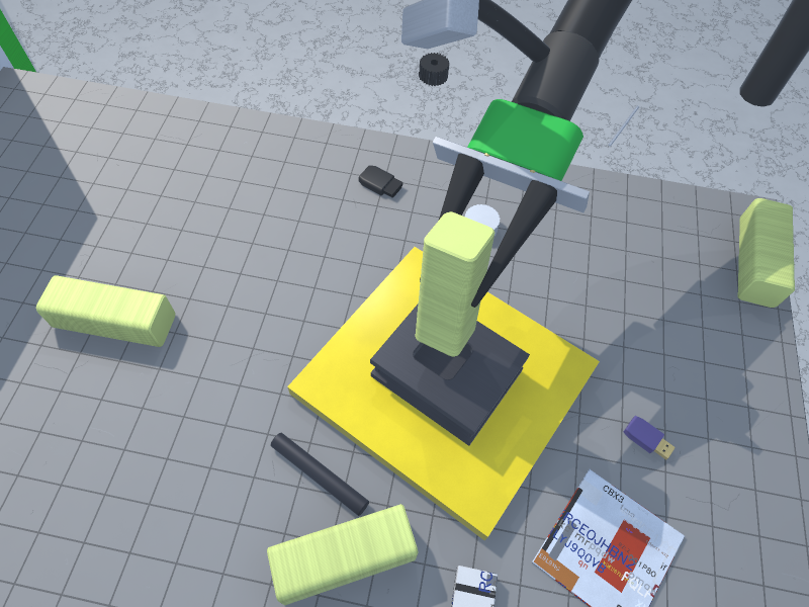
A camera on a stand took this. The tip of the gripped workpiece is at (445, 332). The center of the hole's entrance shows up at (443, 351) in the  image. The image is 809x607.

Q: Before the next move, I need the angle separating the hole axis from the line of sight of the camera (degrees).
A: 26

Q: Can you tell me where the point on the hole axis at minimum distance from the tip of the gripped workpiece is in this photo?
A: (447, 334)

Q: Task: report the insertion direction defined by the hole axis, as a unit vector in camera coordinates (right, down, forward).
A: [-0.04, 0.50, 0.86]

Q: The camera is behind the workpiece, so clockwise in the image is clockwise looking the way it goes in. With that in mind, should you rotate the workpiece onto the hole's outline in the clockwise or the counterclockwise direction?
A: Rotate it in the clockwise direction.

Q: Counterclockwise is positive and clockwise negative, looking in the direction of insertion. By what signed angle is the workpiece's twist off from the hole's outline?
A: +6°

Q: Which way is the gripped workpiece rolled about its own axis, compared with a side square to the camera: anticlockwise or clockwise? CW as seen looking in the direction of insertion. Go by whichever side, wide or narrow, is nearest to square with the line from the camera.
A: clockwise

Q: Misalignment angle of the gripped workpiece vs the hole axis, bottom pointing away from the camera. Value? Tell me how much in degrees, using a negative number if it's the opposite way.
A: -11

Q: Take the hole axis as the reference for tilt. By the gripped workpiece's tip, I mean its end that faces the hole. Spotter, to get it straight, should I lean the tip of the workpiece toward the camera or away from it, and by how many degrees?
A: Away from the camera, 11°

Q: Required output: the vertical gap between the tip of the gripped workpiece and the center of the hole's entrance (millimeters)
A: 30.0

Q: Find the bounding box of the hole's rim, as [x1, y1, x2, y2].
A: [411, 323, 475, 381]

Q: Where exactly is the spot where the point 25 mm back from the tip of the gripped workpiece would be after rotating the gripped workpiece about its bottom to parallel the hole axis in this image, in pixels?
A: (448, 316)

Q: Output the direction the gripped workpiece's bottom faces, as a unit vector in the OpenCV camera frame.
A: [-0.04, 0.66, 0.75]

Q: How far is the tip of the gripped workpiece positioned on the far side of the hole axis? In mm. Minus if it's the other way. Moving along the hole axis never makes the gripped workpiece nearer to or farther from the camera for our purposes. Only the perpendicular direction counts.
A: 0.8

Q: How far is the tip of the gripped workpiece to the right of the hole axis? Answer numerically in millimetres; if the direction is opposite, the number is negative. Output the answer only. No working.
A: -1.5

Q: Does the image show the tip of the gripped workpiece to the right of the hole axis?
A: no
